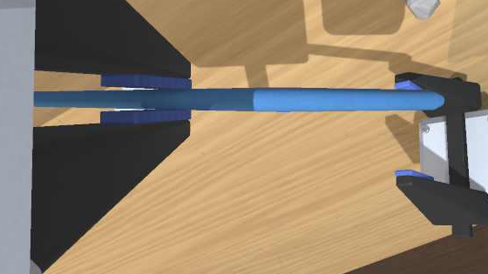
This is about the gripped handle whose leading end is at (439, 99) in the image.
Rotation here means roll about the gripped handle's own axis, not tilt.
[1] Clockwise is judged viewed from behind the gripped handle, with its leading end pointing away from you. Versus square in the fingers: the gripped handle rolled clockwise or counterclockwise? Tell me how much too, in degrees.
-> clockwise, 15°
